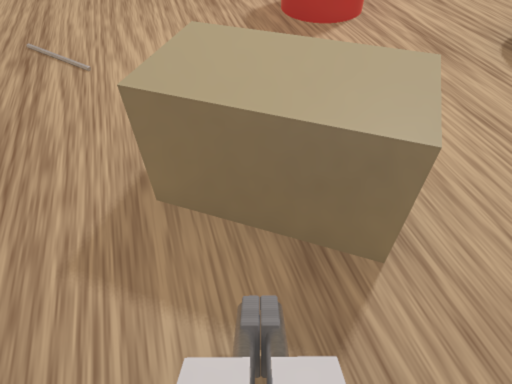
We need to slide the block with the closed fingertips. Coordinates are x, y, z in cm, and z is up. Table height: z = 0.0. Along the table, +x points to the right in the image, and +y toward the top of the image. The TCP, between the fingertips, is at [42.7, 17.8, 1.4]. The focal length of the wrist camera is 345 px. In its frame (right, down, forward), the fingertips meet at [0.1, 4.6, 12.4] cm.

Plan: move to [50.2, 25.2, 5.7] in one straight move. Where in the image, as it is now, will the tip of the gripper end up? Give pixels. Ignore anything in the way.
[441, 96]

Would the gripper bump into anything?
Yes.

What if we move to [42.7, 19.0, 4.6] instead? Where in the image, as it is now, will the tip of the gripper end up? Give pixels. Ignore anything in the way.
[259, 238]

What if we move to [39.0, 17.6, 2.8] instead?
[146, 306]

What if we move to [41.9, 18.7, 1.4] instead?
[240, 295]

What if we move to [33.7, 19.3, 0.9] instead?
[35, 286]
